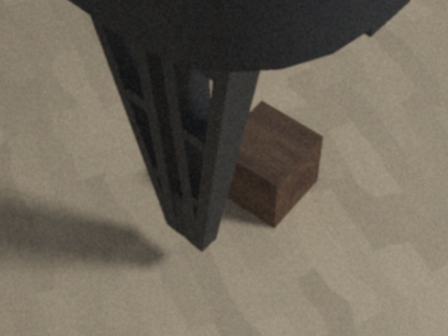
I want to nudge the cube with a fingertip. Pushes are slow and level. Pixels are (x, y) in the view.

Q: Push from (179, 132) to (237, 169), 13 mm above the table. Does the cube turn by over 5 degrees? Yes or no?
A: Yes
